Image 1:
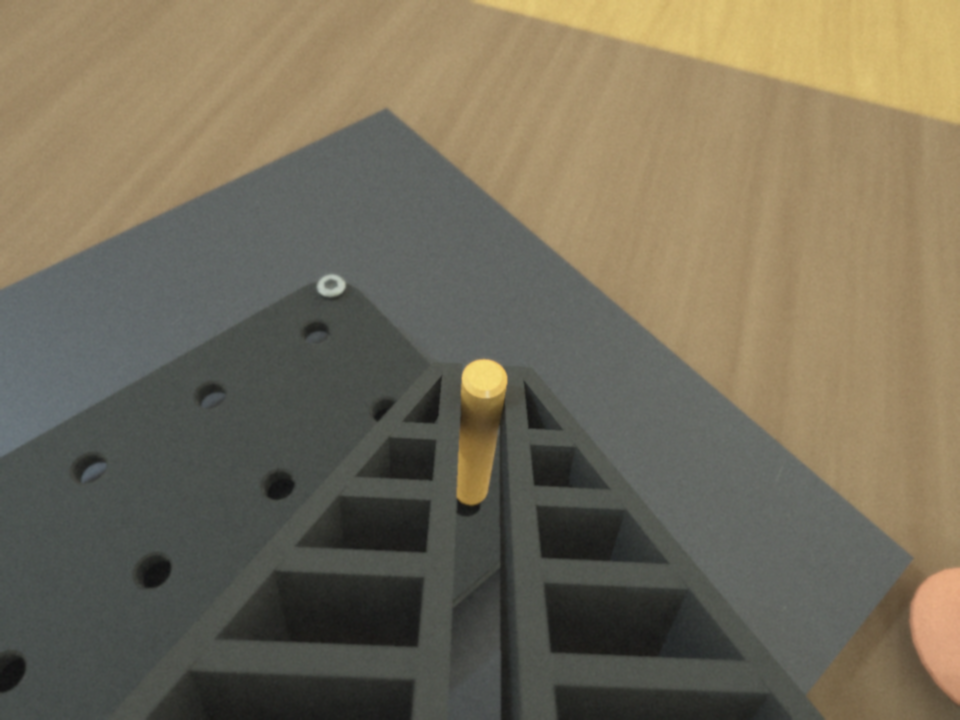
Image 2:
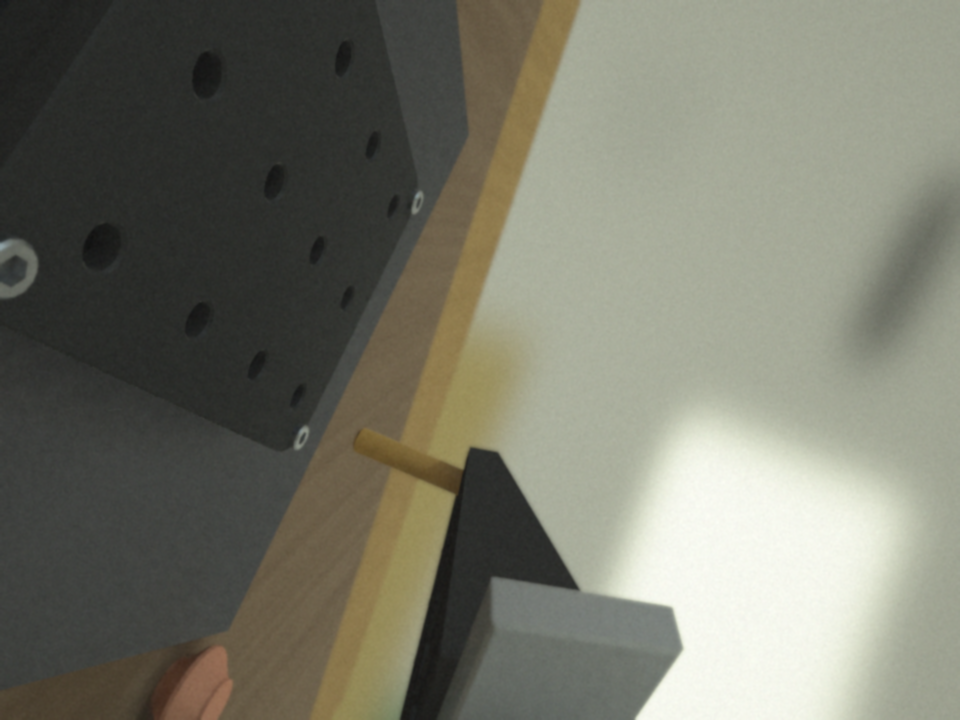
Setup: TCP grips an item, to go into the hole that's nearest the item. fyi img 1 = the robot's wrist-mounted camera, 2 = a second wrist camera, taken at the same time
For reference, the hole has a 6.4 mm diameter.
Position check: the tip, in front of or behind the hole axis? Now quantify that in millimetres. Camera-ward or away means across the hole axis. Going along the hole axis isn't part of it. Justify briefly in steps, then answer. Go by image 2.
Image 2: tip at (357, 438), hole at (298, 396)
Image 1: tip at (470, 490), hole at (466, 501)
Let g be the gap along the axis, d the offset away from image 2's camera, and s the offset downward in image 2
s ≈ 3.7 mm
In image 2 it looks 16.0 mm out along the axis: 0.93 g + 0.36 d = 16.0
In image 1 it looks 0.6 mm across the axis (right is positive): 0.63 d + 0.78 s = 0.6
Solving: g = 18.6 mm, d = -3.6 mm
Answer: 3.6 mm in front
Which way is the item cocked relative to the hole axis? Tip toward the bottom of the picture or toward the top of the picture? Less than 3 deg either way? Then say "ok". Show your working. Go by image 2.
Tip at (357, 438)
20 mm back along its center line: (436, 472)
If it were straight, that would be at (436, 472)
The difference has a component of 0.0 px toward the top of the picture
At about 4.47 px/mm, that's 0.0 / 4.47 = 0.0 mm
Its rear end leans asin(0.0 / 20) = 0° that way
Answer: ok
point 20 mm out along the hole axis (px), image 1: (471, 459)
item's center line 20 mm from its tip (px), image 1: (477, 439)
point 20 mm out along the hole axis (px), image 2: (373, 427)
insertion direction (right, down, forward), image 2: [-0.92, -0.37, 0.14]
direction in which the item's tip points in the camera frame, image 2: [-0.92, -0.37, 0.14]
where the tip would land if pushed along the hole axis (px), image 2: (286, 408)
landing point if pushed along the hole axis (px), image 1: (466, 525)
